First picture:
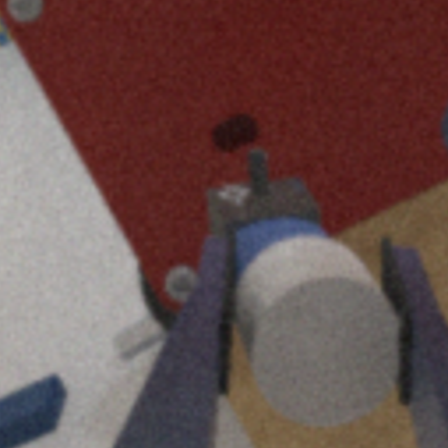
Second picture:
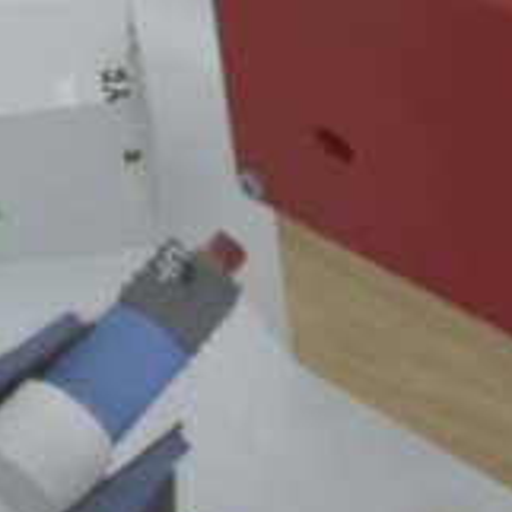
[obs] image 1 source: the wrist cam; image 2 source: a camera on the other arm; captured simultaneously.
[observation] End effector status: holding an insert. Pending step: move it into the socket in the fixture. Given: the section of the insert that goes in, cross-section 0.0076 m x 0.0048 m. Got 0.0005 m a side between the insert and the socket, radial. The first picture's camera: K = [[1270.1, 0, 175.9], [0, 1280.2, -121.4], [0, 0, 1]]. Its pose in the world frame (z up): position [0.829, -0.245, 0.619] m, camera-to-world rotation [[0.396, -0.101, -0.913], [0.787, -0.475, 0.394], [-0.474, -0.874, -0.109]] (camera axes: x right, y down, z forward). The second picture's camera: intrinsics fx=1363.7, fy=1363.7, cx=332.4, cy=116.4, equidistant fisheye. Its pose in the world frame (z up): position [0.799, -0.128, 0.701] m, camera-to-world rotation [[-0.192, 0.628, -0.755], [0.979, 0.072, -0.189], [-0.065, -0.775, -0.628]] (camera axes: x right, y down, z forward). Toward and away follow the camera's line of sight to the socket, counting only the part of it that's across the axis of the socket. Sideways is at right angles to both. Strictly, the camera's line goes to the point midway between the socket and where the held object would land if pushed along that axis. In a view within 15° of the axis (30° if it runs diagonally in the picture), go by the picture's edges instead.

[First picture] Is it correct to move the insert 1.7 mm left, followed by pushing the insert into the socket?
No. Swing the insert's tail end 8.0° left and 3.9° to the far side, pivoting on its tip. Turn it 22.5° counterclockwise, as seen from its tail end. Then make that move, and push it straight in.
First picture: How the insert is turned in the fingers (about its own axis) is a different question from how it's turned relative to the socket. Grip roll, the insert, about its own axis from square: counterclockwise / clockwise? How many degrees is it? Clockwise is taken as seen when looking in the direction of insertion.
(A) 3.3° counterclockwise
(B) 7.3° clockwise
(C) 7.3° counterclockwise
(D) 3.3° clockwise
C
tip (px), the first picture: [248, 196]
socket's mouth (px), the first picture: [234, 134]
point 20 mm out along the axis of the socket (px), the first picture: [236, 177]
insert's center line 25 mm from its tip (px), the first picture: [279, 256]
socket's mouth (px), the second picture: [332, 146]
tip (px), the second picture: [228, 245]
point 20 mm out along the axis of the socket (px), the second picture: [252, 211]
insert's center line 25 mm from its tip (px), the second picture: [134, 349]
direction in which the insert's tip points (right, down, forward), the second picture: [0.51, -0.56, 0.65]
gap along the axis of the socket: 27.4 mm
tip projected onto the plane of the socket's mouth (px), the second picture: [339, 153]
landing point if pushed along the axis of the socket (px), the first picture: [244, 135]
